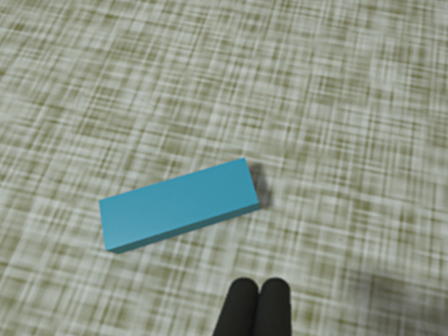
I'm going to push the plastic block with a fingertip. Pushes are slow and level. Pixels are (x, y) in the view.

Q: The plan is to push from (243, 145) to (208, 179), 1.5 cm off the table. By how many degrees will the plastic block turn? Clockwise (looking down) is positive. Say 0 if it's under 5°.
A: 7
